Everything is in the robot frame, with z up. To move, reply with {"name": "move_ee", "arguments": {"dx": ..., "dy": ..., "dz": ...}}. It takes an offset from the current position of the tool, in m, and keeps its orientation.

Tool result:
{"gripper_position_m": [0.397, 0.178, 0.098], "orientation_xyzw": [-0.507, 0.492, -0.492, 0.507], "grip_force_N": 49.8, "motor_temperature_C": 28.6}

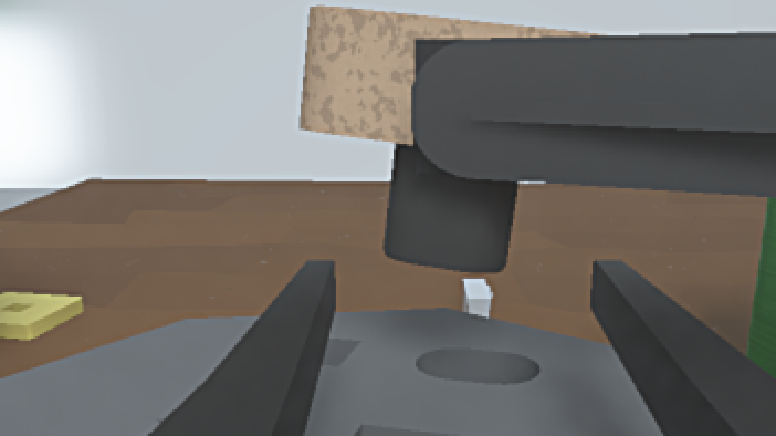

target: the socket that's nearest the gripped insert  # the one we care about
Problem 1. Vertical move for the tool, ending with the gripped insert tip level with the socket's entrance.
{"name": "move_ee", "arguments": {"dx": 0.000, "dy": 0.000, "dz": -0.023}}
